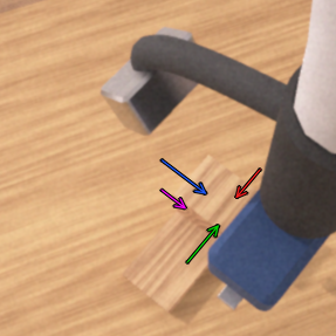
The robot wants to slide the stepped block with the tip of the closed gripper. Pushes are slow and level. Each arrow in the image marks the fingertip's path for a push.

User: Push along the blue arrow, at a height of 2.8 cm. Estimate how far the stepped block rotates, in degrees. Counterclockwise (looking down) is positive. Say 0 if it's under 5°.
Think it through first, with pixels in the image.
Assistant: The push goes from [161, 160] to [205, 193].
In the image, it goes mostly right.
The center of mass is at [203, 221]. Projected to the push's height, it's at [202, 216].
The push's line passes above the center of mass.
Pushing right, above the center of mass, turns it clockwise.
Answer: -16
